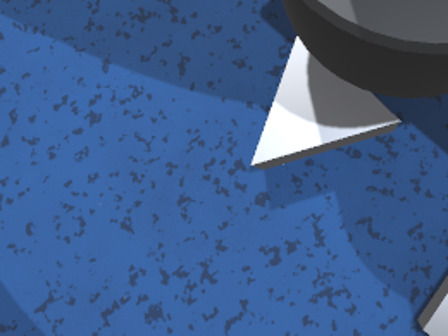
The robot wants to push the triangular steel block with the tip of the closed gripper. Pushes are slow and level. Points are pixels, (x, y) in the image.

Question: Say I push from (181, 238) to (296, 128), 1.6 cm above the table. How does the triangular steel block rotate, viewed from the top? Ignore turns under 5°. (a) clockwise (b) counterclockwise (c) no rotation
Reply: c
